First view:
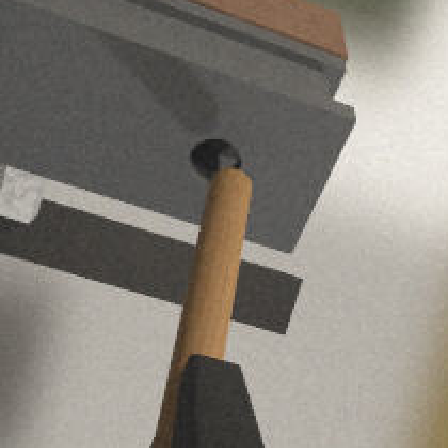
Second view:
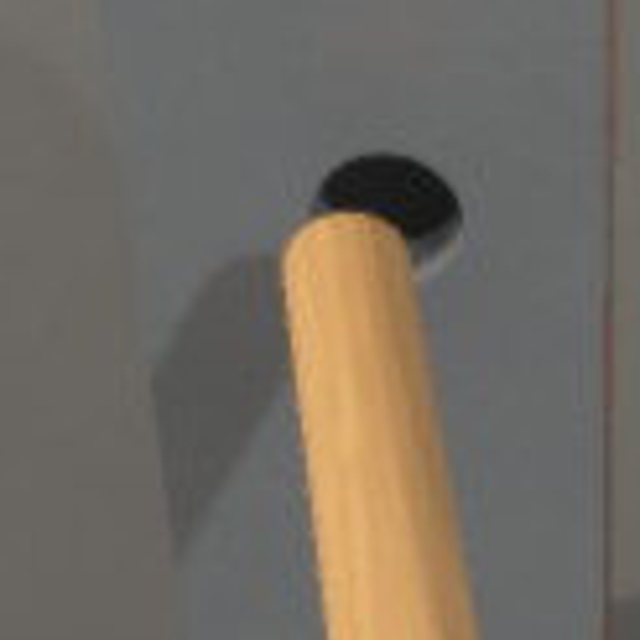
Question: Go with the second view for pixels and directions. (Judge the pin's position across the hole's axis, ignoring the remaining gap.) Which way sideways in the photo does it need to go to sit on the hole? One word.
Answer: right
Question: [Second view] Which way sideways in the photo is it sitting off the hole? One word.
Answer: left
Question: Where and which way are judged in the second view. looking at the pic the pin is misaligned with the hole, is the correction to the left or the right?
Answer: to the right
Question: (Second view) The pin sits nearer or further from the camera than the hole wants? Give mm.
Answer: Nearer, 2.3 mm.
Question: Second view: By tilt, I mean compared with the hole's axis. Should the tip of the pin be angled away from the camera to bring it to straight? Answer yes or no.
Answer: yes
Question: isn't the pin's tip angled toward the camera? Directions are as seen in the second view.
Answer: yes
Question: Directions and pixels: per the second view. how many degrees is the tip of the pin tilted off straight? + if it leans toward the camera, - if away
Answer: +1.9°
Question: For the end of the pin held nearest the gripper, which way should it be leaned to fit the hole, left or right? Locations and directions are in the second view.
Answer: left
